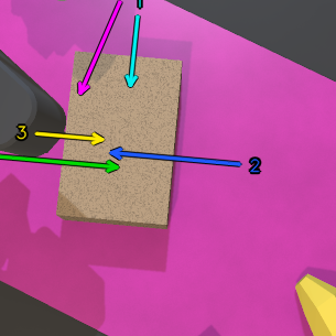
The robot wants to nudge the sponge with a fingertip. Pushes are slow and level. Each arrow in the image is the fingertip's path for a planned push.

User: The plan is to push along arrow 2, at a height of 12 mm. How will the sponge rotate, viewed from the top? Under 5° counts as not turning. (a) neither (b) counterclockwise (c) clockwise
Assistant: c
